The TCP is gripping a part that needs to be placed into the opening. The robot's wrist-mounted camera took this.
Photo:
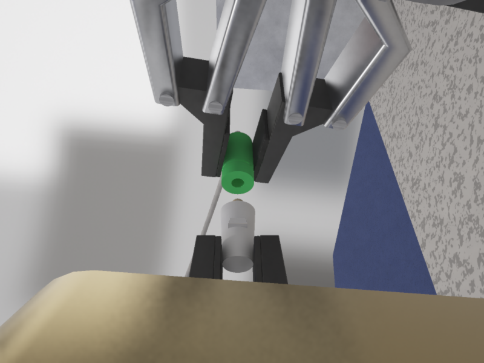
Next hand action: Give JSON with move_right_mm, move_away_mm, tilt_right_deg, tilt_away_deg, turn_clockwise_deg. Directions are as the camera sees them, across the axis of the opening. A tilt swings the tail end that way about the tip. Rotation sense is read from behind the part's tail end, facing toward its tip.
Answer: {"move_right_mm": 0.0, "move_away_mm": 0.3, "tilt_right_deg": 0, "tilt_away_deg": 0, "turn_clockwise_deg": 0}
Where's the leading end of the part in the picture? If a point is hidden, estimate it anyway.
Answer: (237, 202)
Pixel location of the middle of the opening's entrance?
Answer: (237, 183)
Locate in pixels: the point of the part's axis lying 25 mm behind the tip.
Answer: (237, 263)
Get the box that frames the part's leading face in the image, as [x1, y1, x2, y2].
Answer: [231, 198, 243, 206]
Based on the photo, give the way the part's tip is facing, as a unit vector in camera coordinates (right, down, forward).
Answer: [-0.01, -0.70, 0.71]
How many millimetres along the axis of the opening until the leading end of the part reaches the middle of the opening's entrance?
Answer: 10 mm
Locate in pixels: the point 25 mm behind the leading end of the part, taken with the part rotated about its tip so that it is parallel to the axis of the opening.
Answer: (237, 263)
